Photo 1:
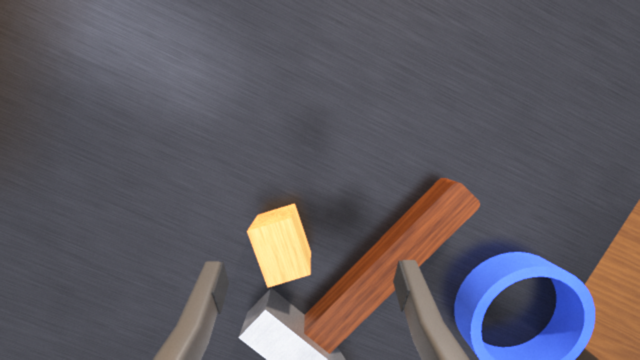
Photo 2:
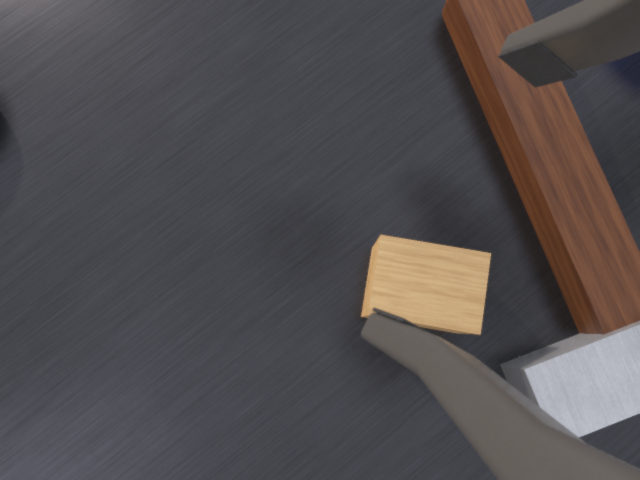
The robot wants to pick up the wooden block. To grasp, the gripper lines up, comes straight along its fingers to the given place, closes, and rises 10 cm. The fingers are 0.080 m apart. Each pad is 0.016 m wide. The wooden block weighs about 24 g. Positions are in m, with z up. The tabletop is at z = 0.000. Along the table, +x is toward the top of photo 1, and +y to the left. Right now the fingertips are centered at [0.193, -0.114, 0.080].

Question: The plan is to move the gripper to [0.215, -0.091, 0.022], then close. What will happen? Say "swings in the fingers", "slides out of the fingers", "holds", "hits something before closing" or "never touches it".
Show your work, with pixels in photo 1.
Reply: Open fingertips: [215, 199] and [337, 199]
Their height above the table: 0.022 m
Way in: clear.
The fingers overlap it by 0.018 m from their tips.
They meet a corner or a slope.
That's too steep for friction to hold.
Answer: slides out of the fingers

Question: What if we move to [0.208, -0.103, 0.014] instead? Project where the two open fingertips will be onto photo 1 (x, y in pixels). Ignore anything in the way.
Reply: [236, 206] and [352, 205]

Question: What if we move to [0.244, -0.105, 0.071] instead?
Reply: [205, 163] and [375, 164]

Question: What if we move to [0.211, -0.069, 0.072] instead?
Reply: [134, 231] and [300, 230]
